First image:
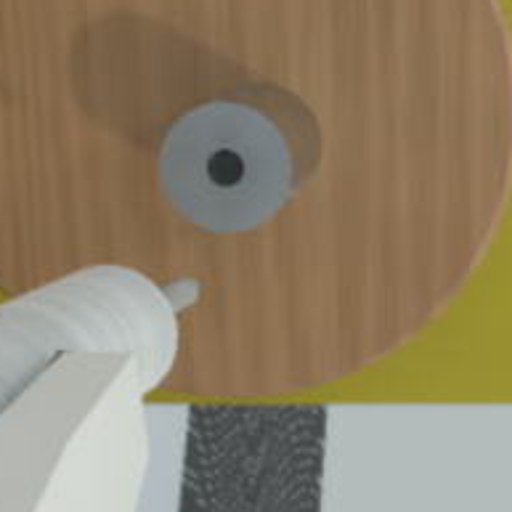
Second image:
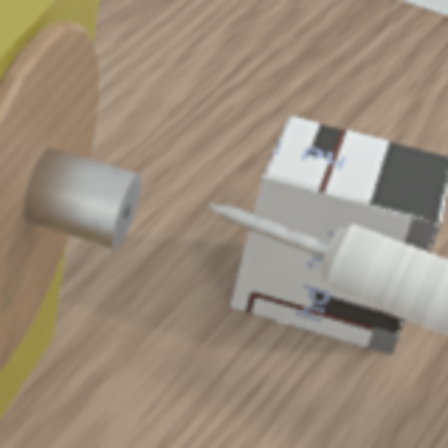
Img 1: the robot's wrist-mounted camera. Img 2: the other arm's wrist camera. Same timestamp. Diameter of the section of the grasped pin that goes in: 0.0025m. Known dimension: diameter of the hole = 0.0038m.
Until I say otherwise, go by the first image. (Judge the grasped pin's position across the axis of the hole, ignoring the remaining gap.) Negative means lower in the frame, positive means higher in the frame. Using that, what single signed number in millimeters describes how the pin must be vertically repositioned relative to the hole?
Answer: +9.2 mm

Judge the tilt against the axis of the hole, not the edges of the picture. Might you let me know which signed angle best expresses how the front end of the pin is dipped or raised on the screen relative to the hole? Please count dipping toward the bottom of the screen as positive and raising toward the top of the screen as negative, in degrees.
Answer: +4°

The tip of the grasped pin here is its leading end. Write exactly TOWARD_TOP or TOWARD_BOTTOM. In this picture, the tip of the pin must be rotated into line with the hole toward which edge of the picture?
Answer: TOWARD_TOP

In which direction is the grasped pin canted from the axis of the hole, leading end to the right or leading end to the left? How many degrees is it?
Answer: 2 degrees right

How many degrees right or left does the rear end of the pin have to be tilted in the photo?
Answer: 2° right.
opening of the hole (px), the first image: (225, 167)
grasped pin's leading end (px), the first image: (196, 284)
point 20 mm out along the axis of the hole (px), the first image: (168, 206)
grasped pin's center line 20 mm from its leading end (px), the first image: (122, 326)
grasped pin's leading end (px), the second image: (208, 205)
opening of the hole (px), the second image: (126, 212)
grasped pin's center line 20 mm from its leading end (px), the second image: (320, 248)
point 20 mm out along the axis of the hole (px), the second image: (242, 248)
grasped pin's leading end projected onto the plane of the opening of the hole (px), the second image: (144, 186)
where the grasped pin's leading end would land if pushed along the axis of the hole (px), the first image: (226, 257)
